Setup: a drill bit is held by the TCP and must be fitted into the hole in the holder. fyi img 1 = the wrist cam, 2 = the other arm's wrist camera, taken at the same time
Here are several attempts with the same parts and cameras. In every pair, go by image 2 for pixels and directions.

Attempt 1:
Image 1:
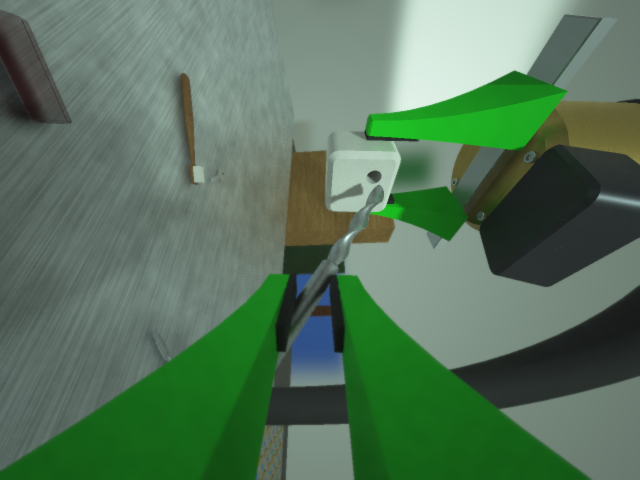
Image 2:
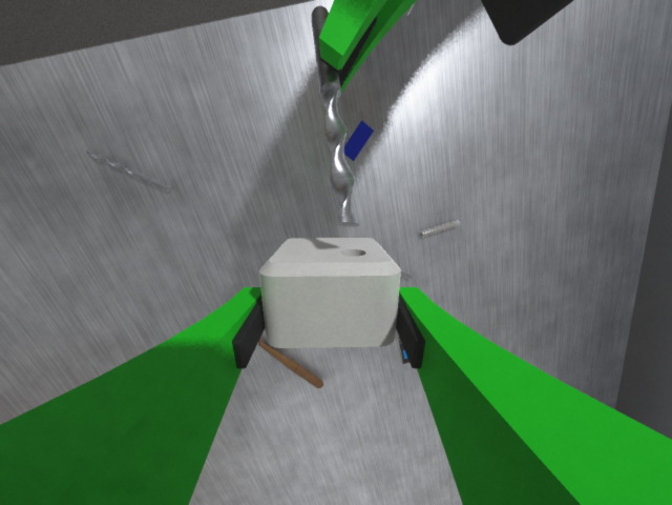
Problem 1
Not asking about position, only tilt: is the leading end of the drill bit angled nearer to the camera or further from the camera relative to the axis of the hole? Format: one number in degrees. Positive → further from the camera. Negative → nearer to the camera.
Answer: -31

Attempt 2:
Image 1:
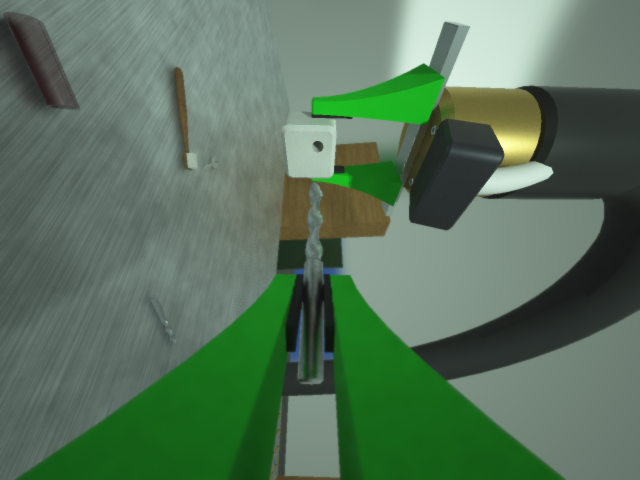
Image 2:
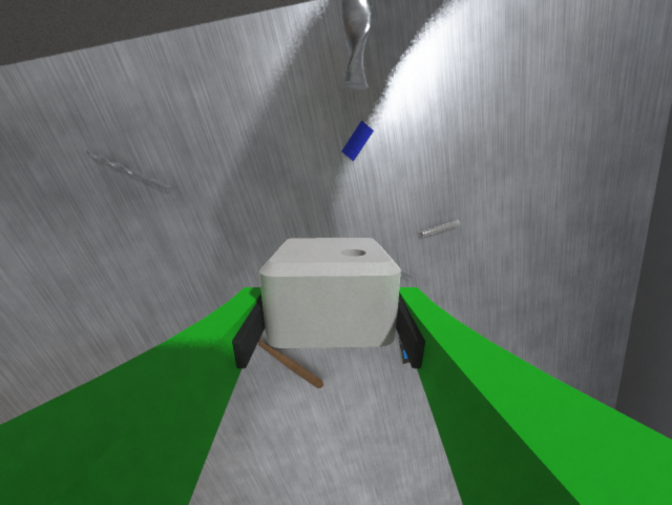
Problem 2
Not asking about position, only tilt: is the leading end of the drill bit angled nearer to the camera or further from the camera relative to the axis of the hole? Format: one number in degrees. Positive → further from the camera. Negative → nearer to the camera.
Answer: 0

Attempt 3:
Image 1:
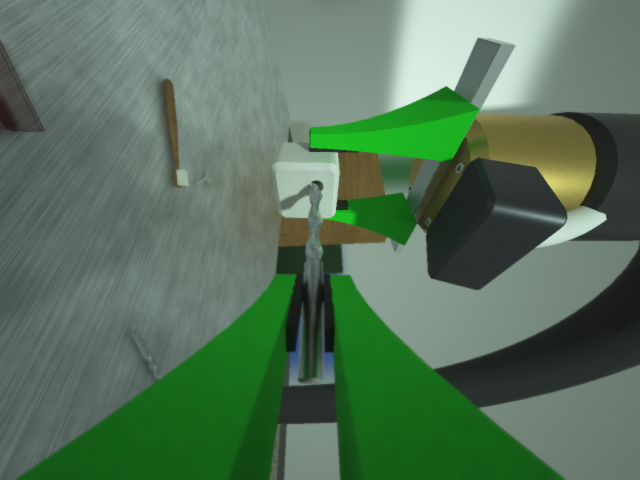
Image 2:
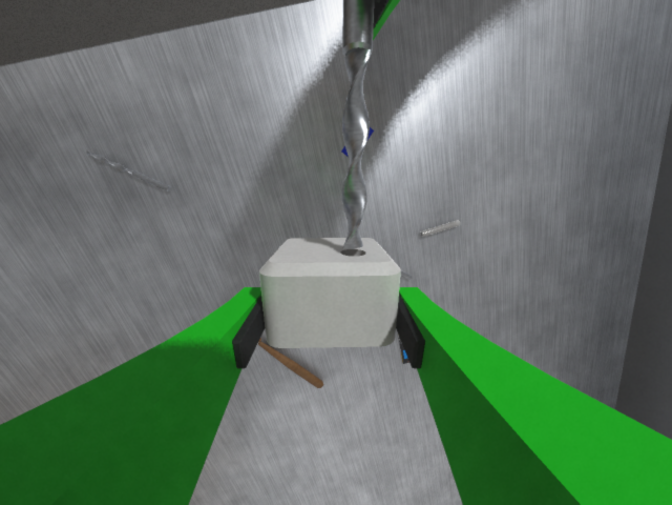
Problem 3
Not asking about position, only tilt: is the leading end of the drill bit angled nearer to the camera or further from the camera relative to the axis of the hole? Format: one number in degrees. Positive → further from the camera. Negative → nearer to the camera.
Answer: 0
